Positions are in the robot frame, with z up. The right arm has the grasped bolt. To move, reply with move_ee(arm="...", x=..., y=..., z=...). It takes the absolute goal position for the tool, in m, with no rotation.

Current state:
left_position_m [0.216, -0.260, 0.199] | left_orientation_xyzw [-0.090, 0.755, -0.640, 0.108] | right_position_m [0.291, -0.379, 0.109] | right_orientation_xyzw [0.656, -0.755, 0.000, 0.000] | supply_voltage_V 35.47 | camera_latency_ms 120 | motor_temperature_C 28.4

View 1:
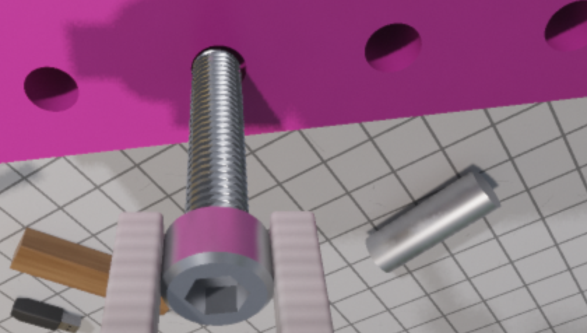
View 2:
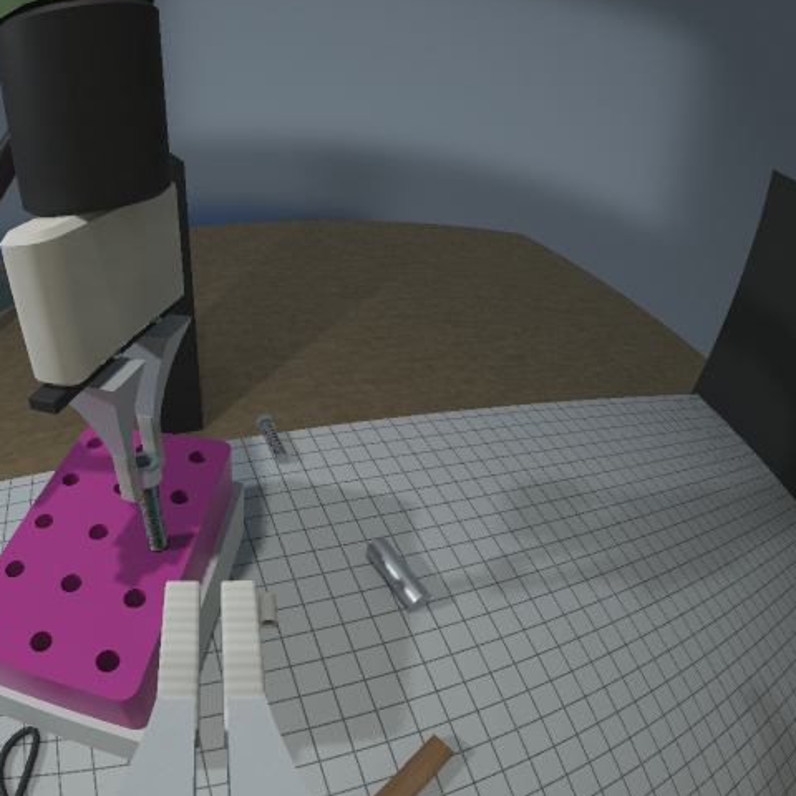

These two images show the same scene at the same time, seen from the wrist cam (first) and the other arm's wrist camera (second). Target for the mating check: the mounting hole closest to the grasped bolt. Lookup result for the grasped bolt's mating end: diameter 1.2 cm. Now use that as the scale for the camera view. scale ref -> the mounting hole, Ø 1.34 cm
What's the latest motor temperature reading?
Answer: 28.4 C
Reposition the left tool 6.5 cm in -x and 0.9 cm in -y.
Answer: move_ee(arm="left", x=0.151, y=-0.269, z=0.199)
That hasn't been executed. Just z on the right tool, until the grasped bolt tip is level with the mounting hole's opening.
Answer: move_ee(arm="right", x=0.291, y=-0.379, z=0.109)
